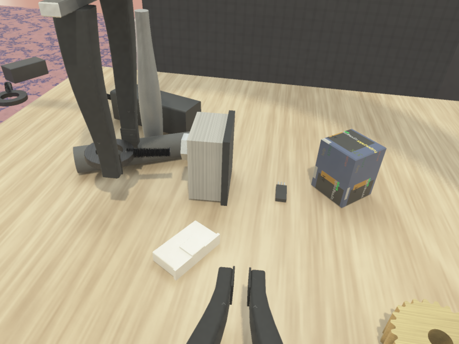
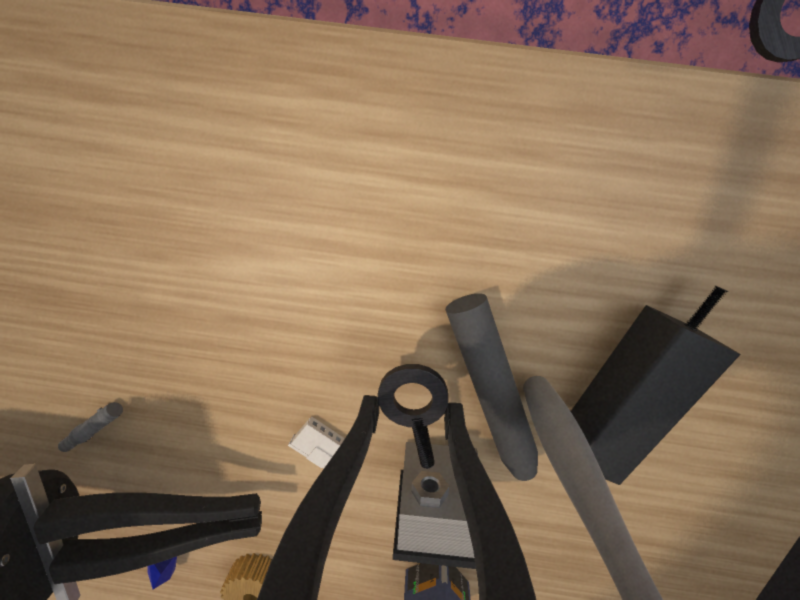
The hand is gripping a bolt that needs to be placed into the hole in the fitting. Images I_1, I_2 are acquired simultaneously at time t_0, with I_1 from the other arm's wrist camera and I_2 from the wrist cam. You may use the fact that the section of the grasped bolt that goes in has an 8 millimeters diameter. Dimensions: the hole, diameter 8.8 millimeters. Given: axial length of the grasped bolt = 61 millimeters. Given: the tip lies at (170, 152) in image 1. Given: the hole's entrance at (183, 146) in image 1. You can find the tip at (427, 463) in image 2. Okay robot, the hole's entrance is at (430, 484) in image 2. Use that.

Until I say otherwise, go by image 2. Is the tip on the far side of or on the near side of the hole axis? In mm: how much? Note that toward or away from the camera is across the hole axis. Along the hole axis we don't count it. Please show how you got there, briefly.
Image 2: tip at (427, 463), hole at (430, 484)
Image 1: tip at (170, 152), hole at (183, 146)
Let g be the gap along the axis, d the offset away from image 2's camera, and s the offset to the right in image 2
s ≈ -2.6 mm
In image 2 it looks 9.7 mm out along the axis: 0.7 g + 0.72 d + 0.01 s = 9.7
In image 1 it looks 9.2 mm out along the axis: 0.98 g - 0.11 d - 0.15 s = 9.2
Solving: g = 9.5 mm, d = 4.3 mm
Final answer: far side, 4.3 mm
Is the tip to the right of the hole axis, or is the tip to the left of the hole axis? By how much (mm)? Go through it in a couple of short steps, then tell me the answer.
Tip at (427, 463), hole at (430, 484)
Gap along the axis ≈ 9.4 mm
Pushed straight in, it lands at (426, 477)
Its miss has a component of 4.8 px left
Scale that way ≈ 1.87 px/mm
Offset = 4.8 / 1.87 = 2.6 mm
Final answer: left, 2.6 mm
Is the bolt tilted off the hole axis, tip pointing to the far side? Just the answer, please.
yes
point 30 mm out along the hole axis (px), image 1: (143, 143)
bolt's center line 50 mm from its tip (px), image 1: (100, 153)
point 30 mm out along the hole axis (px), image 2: (435, 438)
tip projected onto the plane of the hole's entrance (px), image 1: (182, 153)
